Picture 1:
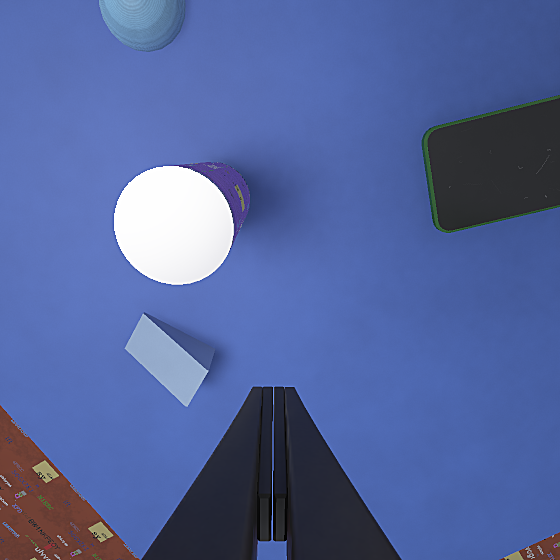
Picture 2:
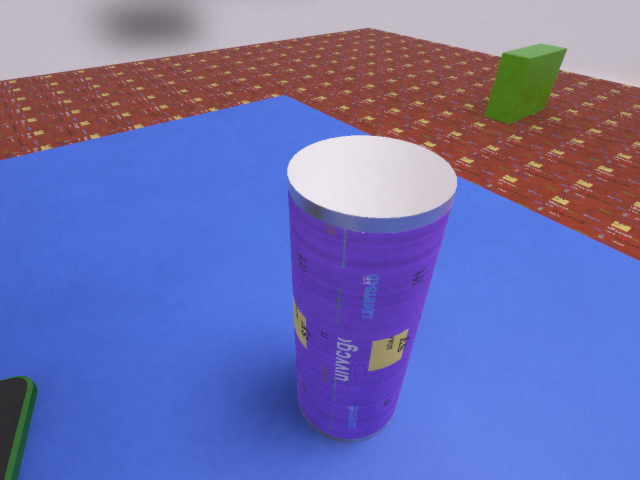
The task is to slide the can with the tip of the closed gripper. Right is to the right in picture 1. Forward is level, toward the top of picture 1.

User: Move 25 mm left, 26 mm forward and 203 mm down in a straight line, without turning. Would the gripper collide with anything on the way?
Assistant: Yes
